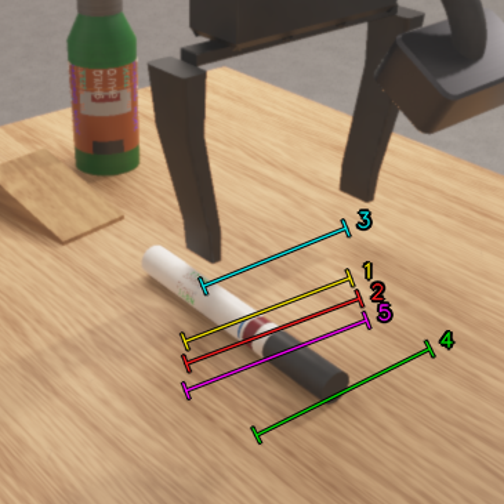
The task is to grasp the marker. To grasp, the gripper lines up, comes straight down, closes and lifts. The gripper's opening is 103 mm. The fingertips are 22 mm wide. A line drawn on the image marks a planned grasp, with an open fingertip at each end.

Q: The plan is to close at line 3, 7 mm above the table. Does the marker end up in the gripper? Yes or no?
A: No
